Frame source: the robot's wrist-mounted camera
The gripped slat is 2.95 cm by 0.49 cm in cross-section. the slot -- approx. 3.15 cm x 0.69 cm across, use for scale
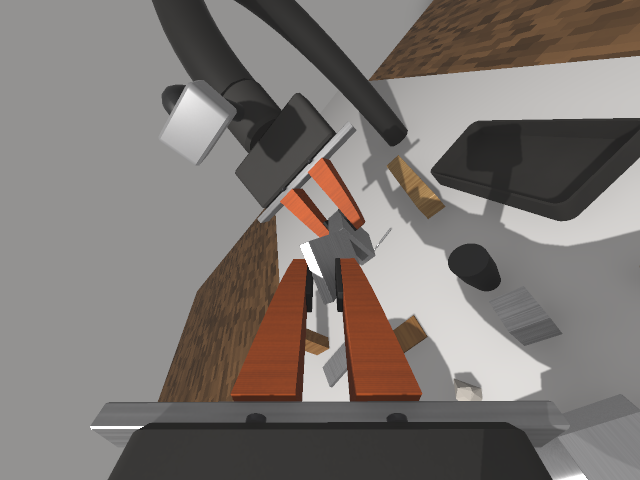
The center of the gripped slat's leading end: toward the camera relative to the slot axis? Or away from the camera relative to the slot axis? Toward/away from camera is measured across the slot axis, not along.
toward

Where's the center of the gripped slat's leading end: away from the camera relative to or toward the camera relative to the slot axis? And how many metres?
toward, 0.0066 m
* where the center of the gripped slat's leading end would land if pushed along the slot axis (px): x=348, y=241
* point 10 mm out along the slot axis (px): x=354, y=255
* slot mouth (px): x=353, y=247
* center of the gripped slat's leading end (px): x=349, y=247
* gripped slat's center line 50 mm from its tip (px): x=333, y=260

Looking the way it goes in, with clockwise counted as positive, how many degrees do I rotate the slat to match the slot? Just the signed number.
-17.8

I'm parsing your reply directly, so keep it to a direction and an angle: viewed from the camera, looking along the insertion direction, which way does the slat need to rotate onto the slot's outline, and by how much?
counterclockwise 17.8°
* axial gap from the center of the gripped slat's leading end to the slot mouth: 0.0079 m

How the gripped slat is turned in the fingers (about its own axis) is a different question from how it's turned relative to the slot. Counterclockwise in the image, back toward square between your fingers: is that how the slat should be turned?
No

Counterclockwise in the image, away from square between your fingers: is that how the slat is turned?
Yes

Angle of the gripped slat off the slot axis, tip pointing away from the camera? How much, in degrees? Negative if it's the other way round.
29.5
